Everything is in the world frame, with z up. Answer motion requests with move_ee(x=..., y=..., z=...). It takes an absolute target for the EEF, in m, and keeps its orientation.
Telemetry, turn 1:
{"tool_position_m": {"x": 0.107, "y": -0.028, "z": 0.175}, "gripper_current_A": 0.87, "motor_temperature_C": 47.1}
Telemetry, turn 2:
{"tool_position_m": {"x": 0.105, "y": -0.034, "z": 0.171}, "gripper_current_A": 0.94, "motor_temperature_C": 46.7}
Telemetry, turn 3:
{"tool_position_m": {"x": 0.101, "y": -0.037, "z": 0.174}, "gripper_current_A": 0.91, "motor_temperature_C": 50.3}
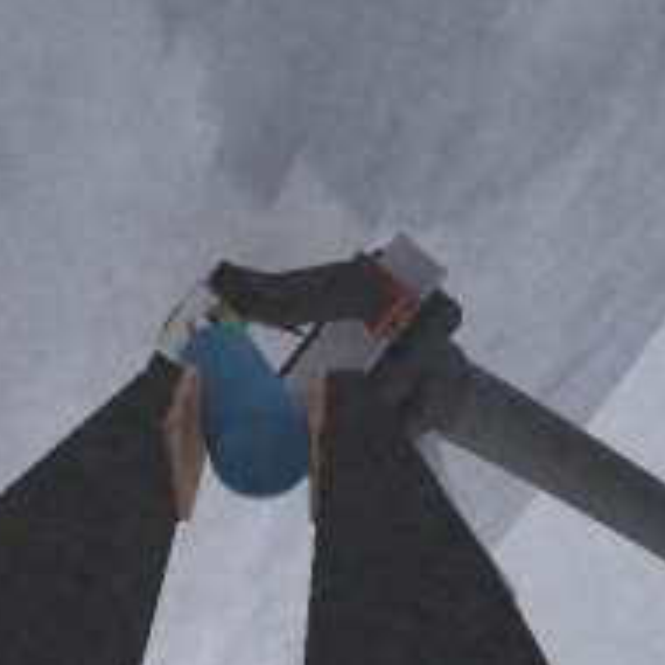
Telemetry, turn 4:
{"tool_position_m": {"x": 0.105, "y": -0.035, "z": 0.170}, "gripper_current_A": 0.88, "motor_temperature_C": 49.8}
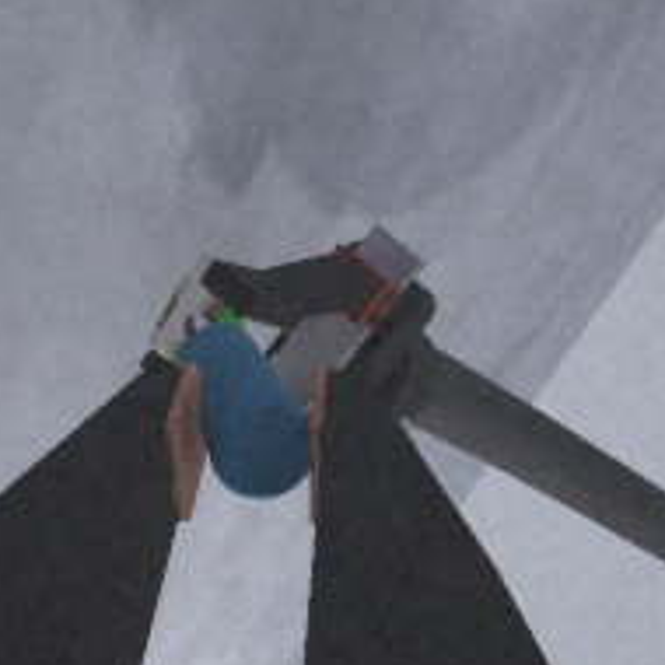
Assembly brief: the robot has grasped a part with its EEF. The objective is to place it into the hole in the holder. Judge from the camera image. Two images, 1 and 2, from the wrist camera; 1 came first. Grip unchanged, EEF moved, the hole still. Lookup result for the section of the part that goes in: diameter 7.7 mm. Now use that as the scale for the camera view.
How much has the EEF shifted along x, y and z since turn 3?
{"x": 0.004, "y": 0.002, "z": -0.004}
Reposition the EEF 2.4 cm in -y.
move_ee(x=0.105, y=-0.059, z=0.170)
